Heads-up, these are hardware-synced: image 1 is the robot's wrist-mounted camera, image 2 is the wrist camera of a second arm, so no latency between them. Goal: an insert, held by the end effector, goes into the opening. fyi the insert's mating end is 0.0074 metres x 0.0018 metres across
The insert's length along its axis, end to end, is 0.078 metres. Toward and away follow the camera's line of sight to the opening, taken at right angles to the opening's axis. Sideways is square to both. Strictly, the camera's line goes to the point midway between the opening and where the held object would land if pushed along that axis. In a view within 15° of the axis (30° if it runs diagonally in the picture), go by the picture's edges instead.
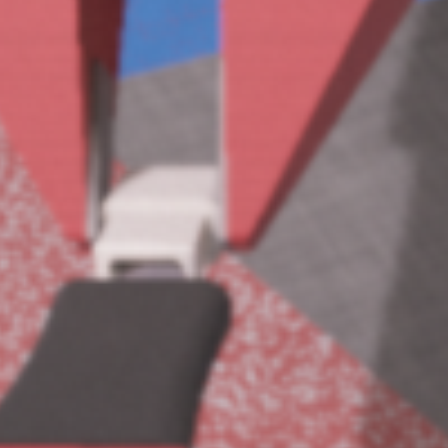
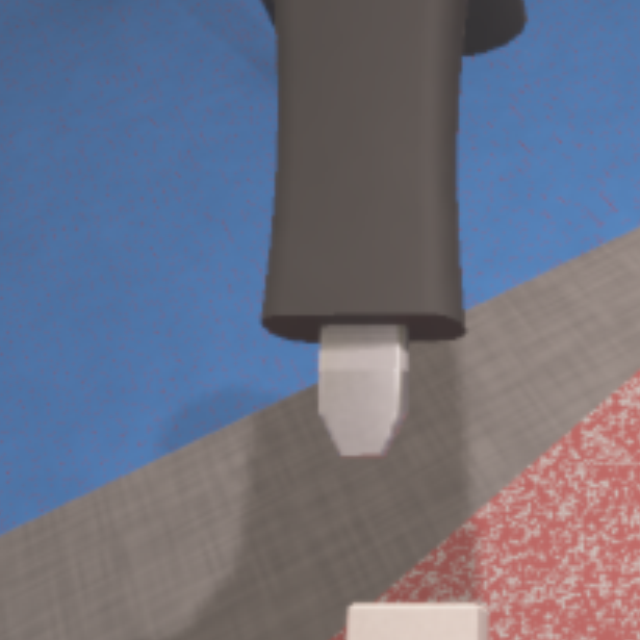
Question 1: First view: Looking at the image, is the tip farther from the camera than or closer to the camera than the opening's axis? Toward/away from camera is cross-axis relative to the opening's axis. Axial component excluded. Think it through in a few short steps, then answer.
The first view: tip at (160, 270), opening at (145, 269)
The second view: tip at (362, 456), opening at (420, 605)
Let g be the gap along the axis, d the offset away from the first view's camera, and s the offset to the right in the first view
s ≈ 1.5 mm
In the first view it looks -0.5 mm out along the axis: 0.4 g + 0.92 d - 0.01 s = -0.5
In the second view it looks 12.2 mm out along the axis: 1.0 g - 0.04 d - 0.04 s = 12.2
Solving: g = 12.0 mm, d = -5.8 mm
Final answer: closer
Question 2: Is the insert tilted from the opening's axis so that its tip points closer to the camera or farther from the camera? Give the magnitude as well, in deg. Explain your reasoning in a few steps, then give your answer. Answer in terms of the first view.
Tip at (160, 270)
30 mm back along its center line: (104, 404)
If it were straight, that would be at (102, 409)
The difference has a component of 5.2 px closer to the camera
At about 11.24 px/mm, that's 5.2 / 11.24 = 0.5 mm
Its back end leans asin(0.5 / 30) = 1° that way, so its tip points farther from the camera
Final answer: farther, 1 degree
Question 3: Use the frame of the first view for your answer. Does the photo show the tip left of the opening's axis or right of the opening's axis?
right
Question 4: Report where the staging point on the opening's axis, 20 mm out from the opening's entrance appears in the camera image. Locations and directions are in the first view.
(111, 345)
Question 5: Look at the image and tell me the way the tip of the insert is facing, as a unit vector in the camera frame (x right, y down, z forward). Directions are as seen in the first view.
[0.01, -0.41, 0.91]
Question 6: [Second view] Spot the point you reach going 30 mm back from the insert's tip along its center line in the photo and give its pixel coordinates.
(369, 108)
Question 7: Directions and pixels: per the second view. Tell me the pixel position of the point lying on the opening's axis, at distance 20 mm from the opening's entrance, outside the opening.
(426, 377)
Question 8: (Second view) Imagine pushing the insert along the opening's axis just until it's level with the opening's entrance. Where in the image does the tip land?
(357, 602)
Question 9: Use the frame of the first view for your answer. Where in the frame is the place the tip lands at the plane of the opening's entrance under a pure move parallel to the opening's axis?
(178, 230)
